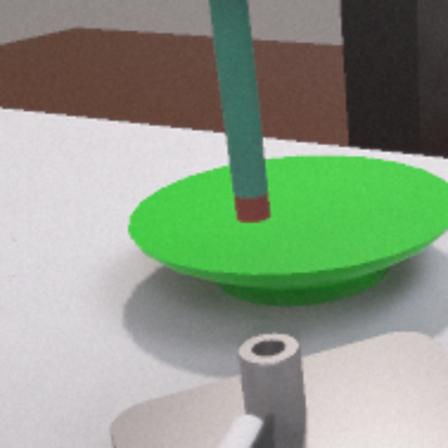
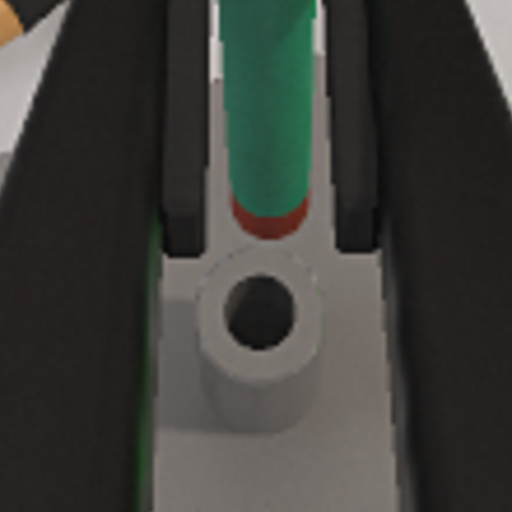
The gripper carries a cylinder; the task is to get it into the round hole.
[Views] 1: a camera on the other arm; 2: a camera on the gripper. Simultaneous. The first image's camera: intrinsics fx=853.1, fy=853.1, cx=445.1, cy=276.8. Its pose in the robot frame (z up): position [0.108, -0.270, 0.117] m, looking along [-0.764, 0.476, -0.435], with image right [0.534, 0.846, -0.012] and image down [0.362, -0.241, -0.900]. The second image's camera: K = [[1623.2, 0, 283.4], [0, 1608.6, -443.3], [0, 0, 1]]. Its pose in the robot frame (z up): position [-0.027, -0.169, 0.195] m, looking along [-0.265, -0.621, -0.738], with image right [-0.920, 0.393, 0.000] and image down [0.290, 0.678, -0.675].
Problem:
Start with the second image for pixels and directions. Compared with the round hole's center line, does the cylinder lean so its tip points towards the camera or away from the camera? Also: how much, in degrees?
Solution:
0 degrees
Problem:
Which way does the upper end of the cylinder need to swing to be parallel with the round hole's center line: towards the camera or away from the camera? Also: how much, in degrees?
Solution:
0 degrees
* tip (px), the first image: (253, 216)
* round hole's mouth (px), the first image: (268, 348)
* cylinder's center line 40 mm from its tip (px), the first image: (229, 8)
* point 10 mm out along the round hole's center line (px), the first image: (263, 306)
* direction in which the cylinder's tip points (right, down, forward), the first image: [0.01, 0.90, 0.43]
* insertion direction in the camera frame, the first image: [0.01, 0.90, 0.43]
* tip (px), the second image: (270, 200)
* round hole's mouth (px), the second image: (259, 312)
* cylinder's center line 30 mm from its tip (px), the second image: (267, 44)
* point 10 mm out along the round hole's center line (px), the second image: (258, 277)
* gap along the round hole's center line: 0.0295 m
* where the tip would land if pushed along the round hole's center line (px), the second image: (272, 311)
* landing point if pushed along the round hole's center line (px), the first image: (268, 345)
